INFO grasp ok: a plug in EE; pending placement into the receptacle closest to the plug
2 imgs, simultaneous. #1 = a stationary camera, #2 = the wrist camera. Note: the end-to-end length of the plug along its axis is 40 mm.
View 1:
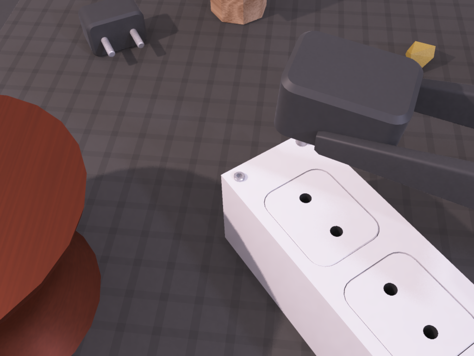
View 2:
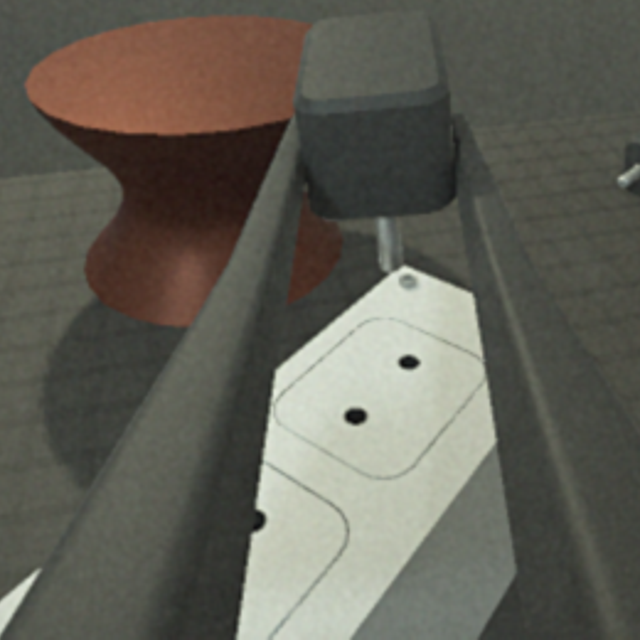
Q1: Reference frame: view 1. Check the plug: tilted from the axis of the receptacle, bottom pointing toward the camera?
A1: No
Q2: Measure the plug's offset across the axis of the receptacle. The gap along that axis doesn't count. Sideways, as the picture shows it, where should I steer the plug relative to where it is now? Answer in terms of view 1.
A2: Further right
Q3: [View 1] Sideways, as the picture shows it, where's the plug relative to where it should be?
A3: Too far left
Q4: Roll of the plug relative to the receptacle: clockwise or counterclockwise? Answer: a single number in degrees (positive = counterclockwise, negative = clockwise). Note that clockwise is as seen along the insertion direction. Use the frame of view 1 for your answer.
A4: 35.6
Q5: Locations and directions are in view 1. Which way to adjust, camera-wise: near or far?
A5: Near.
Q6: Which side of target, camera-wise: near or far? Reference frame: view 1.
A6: Far.
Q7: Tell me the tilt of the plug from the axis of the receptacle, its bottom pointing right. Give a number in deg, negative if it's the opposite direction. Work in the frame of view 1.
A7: -4.8
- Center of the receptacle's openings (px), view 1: (320, 214)
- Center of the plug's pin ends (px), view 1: (327, 151)
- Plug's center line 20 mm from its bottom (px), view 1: (339, 114)
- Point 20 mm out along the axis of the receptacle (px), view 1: (326, 182)
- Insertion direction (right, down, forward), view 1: [0.02, 0.62, 0.78]
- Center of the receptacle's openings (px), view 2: (383, 388)
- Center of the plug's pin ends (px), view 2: (391, 234)
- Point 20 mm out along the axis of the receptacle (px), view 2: (383, 306)
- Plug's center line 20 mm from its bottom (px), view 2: (381, 146)
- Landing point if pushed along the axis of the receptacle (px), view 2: (389, 382)
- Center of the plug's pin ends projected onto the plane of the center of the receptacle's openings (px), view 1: (317, 210)
